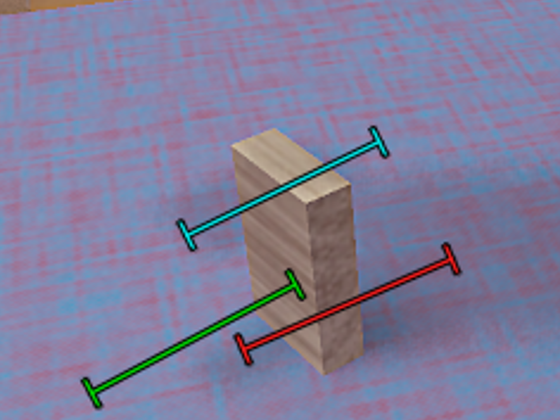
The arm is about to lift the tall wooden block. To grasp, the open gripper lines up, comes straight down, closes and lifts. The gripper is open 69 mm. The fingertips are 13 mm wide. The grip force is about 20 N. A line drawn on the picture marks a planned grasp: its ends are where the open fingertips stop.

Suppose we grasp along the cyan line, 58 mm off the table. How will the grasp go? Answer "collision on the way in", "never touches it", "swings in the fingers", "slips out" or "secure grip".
secure grip
